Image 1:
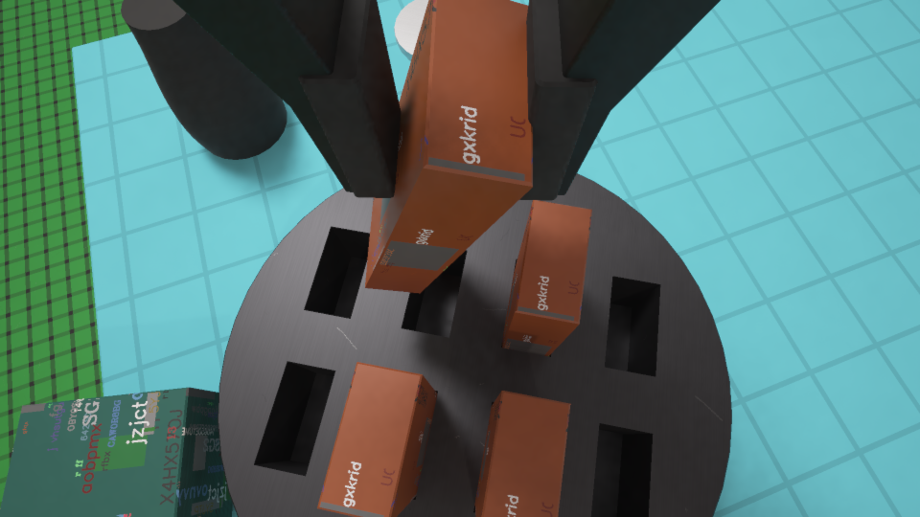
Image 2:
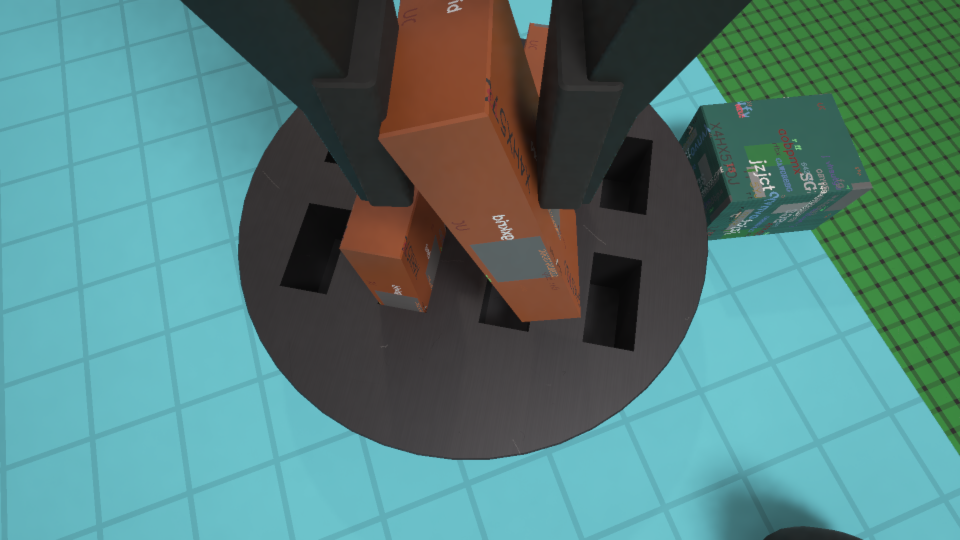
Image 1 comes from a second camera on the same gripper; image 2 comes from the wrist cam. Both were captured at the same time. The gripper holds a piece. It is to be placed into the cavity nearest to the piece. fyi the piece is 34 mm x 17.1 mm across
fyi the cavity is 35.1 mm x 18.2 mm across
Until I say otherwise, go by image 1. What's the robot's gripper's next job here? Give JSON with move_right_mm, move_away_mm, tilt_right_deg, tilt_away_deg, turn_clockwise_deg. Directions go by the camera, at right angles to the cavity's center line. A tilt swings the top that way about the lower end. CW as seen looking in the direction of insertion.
{"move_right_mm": 7.7, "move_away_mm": -9.5, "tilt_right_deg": -15, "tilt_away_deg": 10, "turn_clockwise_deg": 10}
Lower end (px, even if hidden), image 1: (396, 239)
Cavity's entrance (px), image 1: (435, 288)
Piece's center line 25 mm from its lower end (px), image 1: (411, 212)
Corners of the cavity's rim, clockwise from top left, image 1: (422, 242), (467, 250), (449, 337), (400, 328)
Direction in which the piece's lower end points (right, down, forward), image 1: [-0.30, 0.26, 0.92]
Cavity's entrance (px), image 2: (511, 281)
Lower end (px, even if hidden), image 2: (550, 267)
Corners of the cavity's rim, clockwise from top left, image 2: (496, 235), (543, 243), (528, 332), (478, 322)
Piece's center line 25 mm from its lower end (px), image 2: (530, 227)
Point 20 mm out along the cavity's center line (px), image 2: (514, 261)
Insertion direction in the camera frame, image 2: [0.00, 0.35, 0.94]
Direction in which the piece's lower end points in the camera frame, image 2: [0.31, 0.41, 0.86]
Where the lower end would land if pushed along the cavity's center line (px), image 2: (540, 298)
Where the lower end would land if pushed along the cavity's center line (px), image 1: (408, 272)
